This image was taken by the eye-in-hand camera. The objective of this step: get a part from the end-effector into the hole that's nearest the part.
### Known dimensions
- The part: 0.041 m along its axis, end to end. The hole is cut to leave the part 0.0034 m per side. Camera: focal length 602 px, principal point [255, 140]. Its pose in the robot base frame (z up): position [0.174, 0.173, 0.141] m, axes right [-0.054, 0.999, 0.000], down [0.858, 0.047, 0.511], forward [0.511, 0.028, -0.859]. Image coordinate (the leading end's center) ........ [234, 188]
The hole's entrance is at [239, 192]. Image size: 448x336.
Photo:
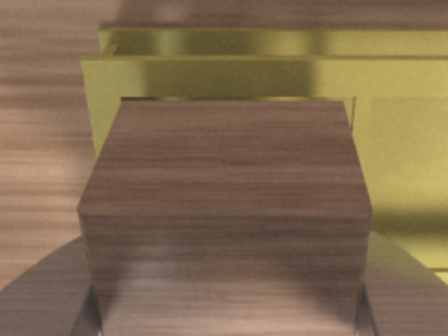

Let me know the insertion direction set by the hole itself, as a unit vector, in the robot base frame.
[0.00, 0.00, -1.00]
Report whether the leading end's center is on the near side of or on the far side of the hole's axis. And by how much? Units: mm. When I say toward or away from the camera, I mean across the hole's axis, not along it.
7 mm to the near side
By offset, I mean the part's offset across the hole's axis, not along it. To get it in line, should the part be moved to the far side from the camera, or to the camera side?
To the far side from the camera, 7 mm.
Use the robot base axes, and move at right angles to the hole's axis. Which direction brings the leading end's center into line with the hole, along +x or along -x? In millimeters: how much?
7 mm +x
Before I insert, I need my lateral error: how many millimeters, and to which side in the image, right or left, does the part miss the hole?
1 mm, left
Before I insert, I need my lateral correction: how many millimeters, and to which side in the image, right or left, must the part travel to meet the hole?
1 mm, right
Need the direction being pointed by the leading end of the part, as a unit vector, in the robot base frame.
[0.00, 0.00, -1.00]
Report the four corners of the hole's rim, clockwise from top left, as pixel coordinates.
[120, 96], [355, 96], [338, 272], [142, 272]
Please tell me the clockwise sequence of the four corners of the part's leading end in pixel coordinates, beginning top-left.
[127, 102], [337, 102], [325, 261], [146, 261]
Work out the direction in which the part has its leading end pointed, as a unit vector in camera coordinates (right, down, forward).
[0.00, -0.51, 0.86]
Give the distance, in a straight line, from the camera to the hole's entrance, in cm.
15.8 cm
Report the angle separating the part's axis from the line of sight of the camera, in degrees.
35.3
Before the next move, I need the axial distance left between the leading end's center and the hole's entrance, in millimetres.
8
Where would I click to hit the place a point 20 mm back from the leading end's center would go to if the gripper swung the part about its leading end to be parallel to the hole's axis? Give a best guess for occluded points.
[231, 242]
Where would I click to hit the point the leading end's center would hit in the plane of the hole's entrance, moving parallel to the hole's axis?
[235, 171]
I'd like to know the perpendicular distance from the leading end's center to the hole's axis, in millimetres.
7
